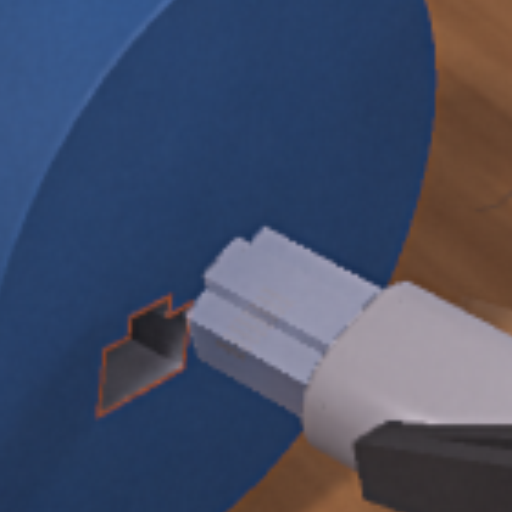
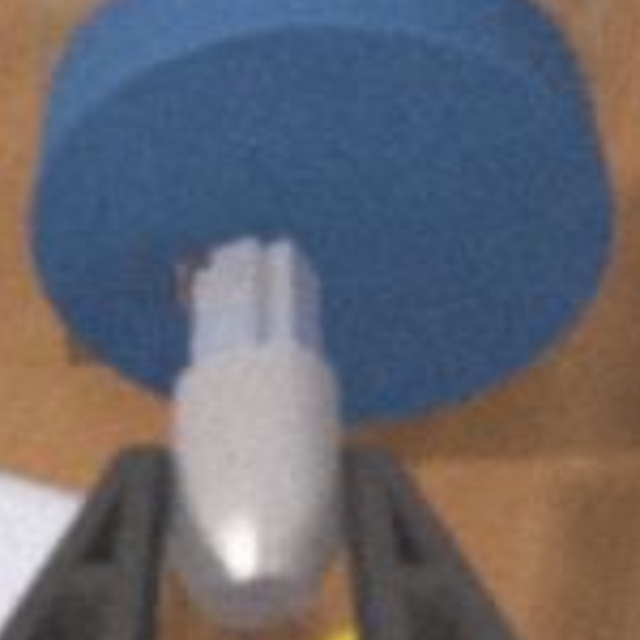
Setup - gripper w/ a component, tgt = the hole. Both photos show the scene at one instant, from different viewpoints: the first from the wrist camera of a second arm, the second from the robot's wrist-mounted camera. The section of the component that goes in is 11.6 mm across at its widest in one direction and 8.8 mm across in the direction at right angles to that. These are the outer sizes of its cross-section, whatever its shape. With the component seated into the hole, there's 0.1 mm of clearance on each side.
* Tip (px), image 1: (229, 291)
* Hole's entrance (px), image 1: (144, 359)
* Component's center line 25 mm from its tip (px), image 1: (448, 413)
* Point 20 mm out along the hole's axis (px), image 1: (309, 451)
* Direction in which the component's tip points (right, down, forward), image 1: [-0.72, -0.49, 0.48]
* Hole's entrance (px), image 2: (233, 285)
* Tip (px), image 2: (256, 272)
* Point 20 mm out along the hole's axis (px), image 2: (231, 427)
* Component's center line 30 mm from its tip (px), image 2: (255, 513)
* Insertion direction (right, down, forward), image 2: [0.00, -0.60, 0.80]
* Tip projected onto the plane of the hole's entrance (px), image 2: (256, 227)
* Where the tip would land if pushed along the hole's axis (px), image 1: (173, 261)
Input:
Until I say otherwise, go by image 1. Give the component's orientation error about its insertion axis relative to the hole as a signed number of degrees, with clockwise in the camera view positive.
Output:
-27°
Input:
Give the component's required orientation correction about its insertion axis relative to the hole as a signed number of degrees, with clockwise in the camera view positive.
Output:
27°
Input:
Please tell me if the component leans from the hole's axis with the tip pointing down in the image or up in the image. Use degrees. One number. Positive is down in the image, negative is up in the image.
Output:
-1
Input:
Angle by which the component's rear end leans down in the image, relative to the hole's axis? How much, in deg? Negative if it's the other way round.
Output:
1
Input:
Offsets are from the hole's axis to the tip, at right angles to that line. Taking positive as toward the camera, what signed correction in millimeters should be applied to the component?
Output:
-3.8 mm
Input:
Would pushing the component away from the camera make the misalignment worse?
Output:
No
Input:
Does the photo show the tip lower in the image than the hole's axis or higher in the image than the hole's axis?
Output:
Higher
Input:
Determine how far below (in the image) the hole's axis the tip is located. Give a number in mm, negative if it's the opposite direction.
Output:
-9.2
